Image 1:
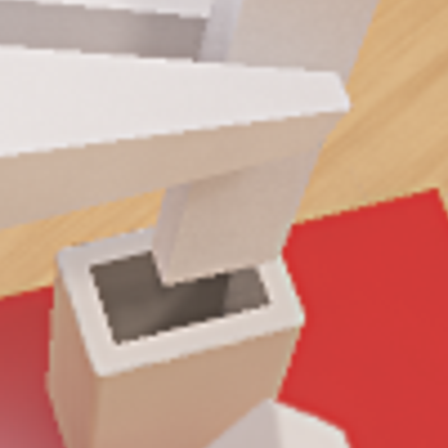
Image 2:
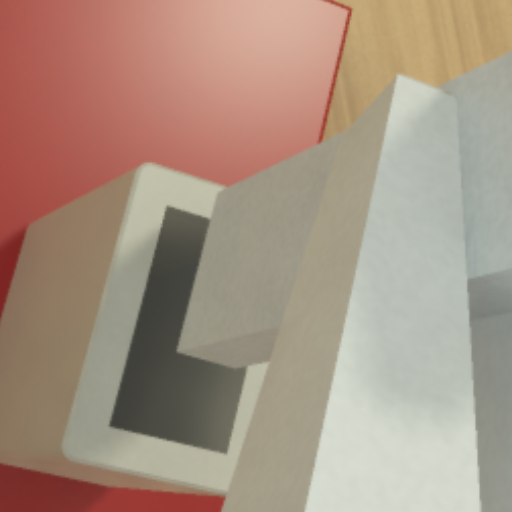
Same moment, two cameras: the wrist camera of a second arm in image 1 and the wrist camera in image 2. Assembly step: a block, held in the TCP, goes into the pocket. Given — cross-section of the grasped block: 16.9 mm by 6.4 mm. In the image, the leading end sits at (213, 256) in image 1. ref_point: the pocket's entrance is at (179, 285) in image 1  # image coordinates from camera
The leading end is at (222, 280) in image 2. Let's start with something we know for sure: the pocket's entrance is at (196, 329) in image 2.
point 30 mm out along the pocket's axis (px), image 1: (200, 182)
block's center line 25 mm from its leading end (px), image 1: (241, 167)
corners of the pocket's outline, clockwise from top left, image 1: (88, 266), (242, 227), (271, 304), (115, 345)
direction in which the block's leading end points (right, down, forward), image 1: [-0.06, 0.41, 0.91]
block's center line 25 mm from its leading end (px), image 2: (329, 244)
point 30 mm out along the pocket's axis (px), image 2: (312, 306)
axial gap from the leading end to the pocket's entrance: 6.0 mm
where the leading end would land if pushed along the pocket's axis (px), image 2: (202, 285)
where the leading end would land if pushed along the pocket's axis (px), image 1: (208, 275)

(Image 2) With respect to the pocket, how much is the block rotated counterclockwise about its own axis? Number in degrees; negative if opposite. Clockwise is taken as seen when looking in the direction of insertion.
-0.9

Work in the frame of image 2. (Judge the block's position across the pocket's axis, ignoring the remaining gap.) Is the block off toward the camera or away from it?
away

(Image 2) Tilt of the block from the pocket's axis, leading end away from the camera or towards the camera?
towards

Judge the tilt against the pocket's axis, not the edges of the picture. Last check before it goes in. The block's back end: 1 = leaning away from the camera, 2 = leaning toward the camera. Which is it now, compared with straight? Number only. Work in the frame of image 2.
1

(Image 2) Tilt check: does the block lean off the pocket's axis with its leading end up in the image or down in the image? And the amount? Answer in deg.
down, 1.6°

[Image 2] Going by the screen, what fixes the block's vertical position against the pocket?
Bring it lower
